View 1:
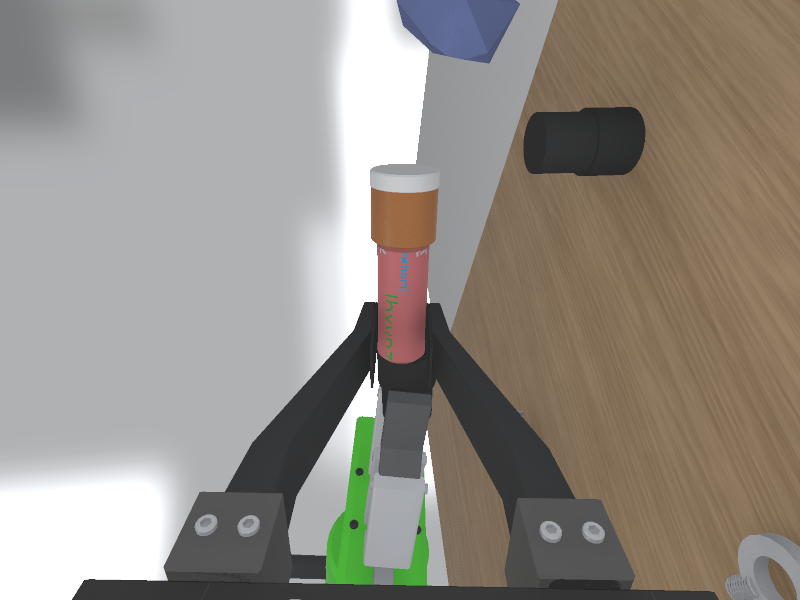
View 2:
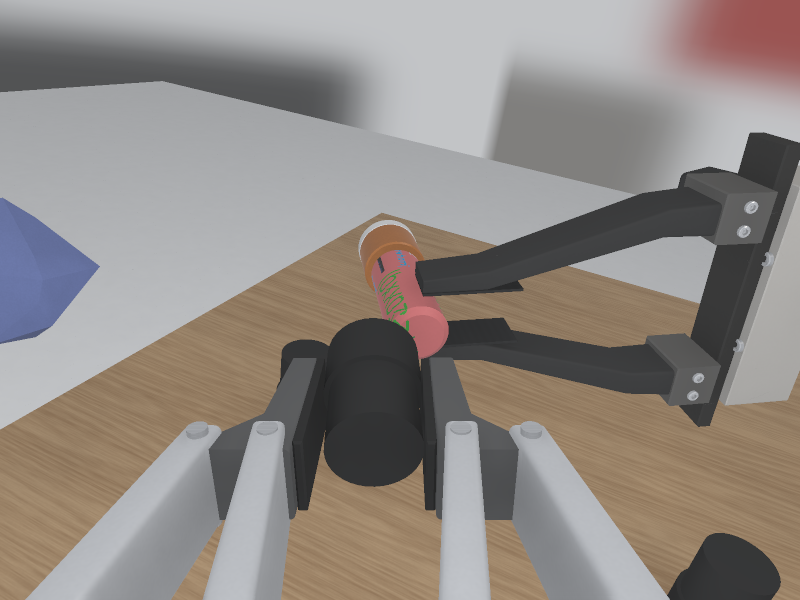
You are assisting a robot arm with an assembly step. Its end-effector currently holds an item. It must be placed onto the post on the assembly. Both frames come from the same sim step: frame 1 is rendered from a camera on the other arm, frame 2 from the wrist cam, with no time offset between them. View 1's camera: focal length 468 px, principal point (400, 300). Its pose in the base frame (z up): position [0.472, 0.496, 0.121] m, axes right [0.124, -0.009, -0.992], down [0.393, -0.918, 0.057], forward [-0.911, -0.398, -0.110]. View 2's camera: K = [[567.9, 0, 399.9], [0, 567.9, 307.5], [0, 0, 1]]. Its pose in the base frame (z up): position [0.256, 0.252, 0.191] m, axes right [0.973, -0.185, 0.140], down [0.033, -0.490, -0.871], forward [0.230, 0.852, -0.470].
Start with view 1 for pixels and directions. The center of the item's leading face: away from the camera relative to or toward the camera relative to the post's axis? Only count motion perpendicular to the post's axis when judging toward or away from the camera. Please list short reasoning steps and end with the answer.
View 1: leading end at (406, 344), post at (401, 353)
View 2: leading end at (372, 356), post at (419, 336)
Let g be the gap along the axis, d the offset away from view 1's camera, and s the offset to the right in view 1
s ≈ 2.4 mm
In view 1 it looks -3.9 mm out along the axis: 0.85 g - 0.52 d = -3.9
In view 2 it looks -15.4 mm across the axis (right is positive): -0.95 d - 0.3 s = -15.4
Solving: g = 4.9 mm, d = 15.5 mm
Answer: Away
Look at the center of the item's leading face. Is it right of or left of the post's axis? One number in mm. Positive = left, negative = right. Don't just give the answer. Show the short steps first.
Leading end at (406, 344), post at (401, 353)
Gap along the axis ≈ 4.8 mm
Pushed straight on, it lands at (407, 335)
Its miss has a component of 5.6 px right
Scale that way ≈ 2.32 px/mm
Offset = 5.6 / 2.32 = 2.4 mm
Answer: -2.4
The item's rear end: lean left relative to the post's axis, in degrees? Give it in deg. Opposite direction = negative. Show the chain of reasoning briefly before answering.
Leading end at (406, 344)
20 mm back along its center line: (407, 378)
If it were straight, that would be at (405, 381)
The difference has a component of 1.0 px right
At about 2.13 px/mm, that's 1.0 / 2.13 = 0.5 mm
Its rear end leans asin(0.5 / 20) = 1° that way, so its leading end points left
Answer: -1
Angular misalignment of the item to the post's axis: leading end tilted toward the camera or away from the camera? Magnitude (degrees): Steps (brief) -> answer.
Leading end at (406, 344)
20 mm back along its center line: (407, 378)
If it were straight, that would be at (405, 381)
The difference has a component of 2.7 px away from the camera
At about 1.23 px/mm, that's 2.7 / 1.23 = 2.2 mm
Its rear end leans asin(2.2 / 20) = 6° that way, so its leading end points toward the camera
Answer: Toward, 6°
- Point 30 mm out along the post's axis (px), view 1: (399, 411)
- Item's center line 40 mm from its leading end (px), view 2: (374, 449)
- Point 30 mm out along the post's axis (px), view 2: (440, 394)
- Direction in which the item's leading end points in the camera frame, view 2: [-0.05, -0.50, 0.87]
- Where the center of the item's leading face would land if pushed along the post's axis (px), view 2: (371, 347)
